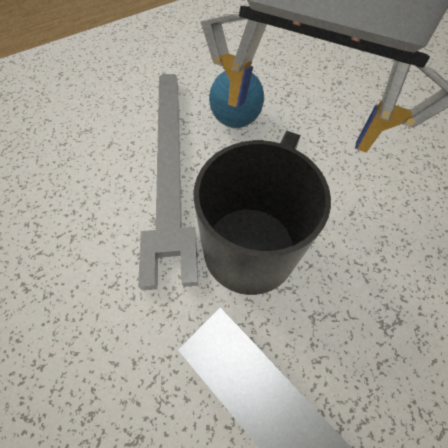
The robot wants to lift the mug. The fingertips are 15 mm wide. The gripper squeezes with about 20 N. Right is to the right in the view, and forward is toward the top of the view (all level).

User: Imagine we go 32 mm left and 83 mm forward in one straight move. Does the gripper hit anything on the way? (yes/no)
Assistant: no
